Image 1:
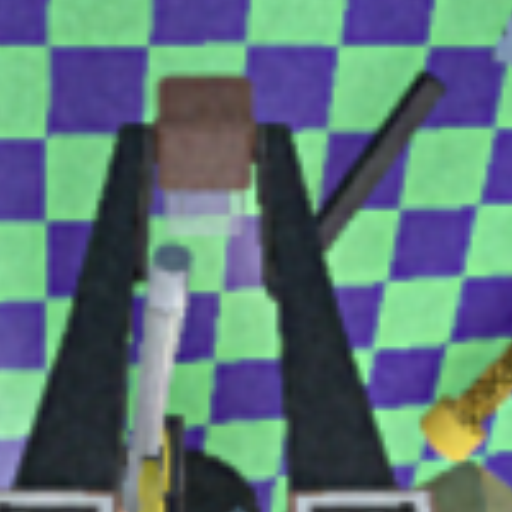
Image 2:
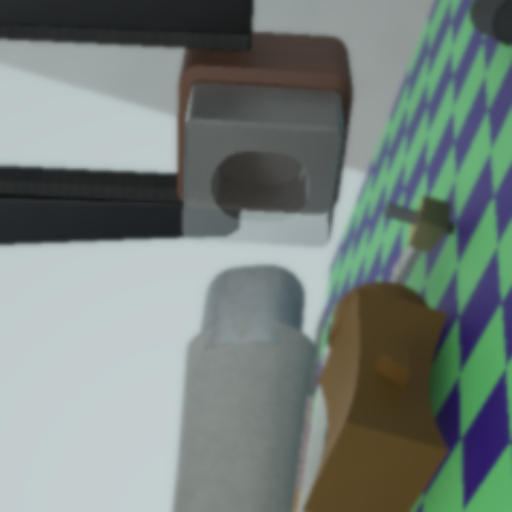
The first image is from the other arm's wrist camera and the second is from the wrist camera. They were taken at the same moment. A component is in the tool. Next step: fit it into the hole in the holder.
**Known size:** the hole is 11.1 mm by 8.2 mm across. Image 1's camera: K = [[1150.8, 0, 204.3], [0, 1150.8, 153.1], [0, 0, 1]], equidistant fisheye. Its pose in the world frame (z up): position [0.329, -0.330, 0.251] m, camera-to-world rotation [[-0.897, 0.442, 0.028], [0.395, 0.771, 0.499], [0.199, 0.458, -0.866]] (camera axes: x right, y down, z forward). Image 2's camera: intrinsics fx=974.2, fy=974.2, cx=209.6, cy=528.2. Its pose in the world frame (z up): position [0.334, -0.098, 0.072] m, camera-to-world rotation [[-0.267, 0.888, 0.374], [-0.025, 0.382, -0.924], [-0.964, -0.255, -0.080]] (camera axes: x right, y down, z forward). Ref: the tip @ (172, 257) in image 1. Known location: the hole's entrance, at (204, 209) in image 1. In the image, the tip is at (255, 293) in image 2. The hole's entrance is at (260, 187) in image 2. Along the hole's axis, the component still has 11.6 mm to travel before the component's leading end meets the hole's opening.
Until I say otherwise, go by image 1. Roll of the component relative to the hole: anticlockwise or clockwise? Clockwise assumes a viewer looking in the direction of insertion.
anticlockwise
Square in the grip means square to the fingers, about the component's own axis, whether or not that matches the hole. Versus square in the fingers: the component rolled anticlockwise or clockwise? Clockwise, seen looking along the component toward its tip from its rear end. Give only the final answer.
anticlockwise
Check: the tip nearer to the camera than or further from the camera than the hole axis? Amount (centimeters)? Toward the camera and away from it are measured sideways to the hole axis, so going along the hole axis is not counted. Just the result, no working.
0.03 cm further
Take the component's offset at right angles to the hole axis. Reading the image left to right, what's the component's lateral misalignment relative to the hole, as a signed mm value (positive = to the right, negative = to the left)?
-6.3 mm
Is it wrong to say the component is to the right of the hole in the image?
Yes
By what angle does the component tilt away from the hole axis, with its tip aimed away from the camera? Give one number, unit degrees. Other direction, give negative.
2.6
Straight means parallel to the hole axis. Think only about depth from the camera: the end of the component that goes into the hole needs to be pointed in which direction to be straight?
Toward the camera
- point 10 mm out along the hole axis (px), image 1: (204, 251)
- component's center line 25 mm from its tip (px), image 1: (158, 355)
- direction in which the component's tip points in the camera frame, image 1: [0.13, -0.86, -0.49]
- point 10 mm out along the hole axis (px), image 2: (258, 232)
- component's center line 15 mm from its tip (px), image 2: (244, 391)
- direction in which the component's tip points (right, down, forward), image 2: [0.10, -0.80, 0.59]
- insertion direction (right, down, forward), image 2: [0.05, -0.71, 0.70]
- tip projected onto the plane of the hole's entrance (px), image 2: (257, 239)
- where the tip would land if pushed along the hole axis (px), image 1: (171, 208)
